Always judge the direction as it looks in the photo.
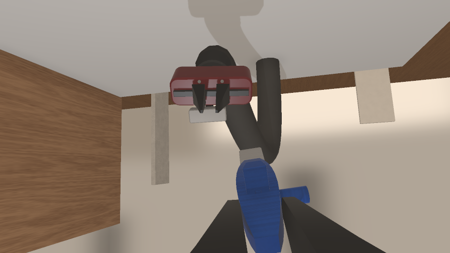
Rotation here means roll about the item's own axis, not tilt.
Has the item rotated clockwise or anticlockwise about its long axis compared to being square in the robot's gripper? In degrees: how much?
7° anticlockwise
